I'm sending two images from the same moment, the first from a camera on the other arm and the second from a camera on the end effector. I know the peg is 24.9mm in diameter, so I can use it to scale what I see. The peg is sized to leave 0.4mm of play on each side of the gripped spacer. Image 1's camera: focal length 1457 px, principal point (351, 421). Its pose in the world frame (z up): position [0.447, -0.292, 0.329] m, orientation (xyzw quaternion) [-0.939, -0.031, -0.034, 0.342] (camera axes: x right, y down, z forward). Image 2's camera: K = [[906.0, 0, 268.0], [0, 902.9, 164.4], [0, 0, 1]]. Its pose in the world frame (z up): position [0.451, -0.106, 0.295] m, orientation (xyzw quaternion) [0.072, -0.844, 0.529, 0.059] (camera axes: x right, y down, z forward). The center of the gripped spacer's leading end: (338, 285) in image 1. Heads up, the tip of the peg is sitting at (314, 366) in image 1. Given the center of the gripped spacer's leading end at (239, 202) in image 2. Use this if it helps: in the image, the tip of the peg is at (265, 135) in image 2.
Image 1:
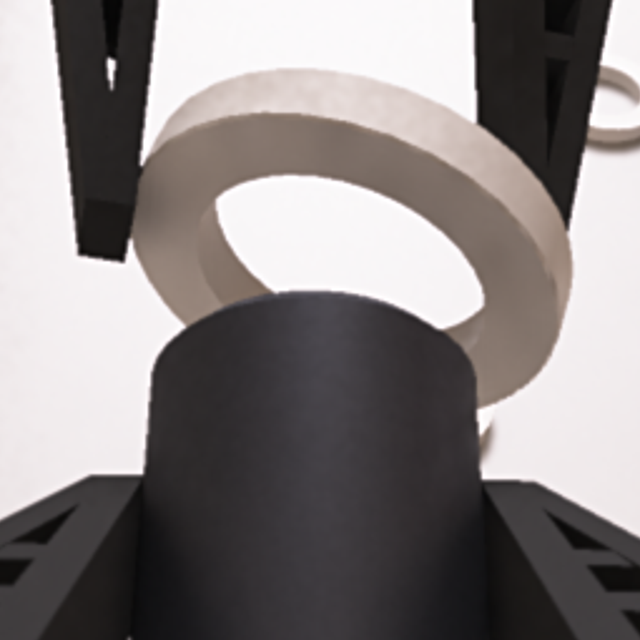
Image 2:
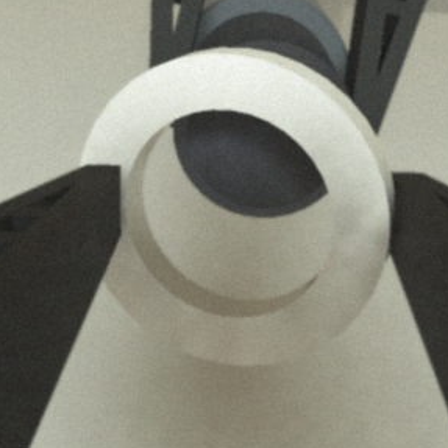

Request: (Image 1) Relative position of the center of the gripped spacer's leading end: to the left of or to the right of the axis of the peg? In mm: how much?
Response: Right, 2 mm
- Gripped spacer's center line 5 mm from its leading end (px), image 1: (354, 242)
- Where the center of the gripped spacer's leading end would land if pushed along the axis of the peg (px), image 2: (240, 174)
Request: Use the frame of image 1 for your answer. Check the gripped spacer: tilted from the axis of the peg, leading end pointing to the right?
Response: No
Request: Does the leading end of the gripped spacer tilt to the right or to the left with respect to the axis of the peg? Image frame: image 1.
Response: Left
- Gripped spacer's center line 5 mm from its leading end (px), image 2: (227, 215)
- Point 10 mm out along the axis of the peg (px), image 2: (266, 155)
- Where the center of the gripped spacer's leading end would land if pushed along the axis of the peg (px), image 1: (337, 407)
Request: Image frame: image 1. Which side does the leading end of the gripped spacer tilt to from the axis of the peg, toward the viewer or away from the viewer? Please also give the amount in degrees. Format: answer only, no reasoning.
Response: Toward, 4°
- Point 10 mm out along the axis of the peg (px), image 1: (315, 261)
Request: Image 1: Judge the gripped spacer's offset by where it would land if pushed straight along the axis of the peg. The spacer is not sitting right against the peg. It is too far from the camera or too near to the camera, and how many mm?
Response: Too far from the camera, by 6 mm.
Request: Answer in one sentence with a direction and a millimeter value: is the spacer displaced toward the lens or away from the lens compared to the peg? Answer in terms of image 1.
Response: It is displaced 6 mm away from the lens.
